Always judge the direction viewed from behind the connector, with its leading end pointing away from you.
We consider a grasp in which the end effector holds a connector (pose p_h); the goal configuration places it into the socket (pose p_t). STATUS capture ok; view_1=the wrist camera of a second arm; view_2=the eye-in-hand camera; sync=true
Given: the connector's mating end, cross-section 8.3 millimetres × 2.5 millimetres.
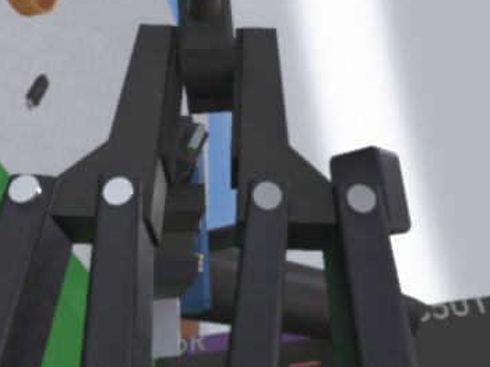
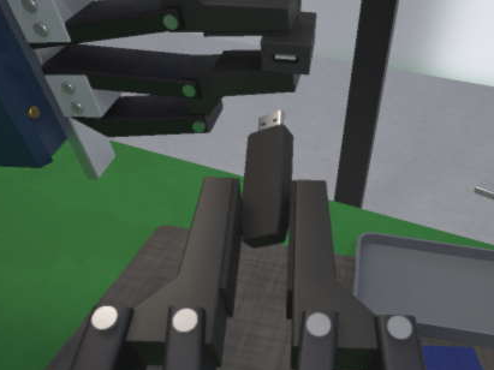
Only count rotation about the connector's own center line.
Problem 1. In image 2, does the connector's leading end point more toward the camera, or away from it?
Away
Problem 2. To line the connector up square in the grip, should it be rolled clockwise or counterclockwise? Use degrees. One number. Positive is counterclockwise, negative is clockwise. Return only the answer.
-28
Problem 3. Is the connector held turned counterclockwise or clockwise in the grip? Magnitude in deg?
Counterclockwise, 28 deg
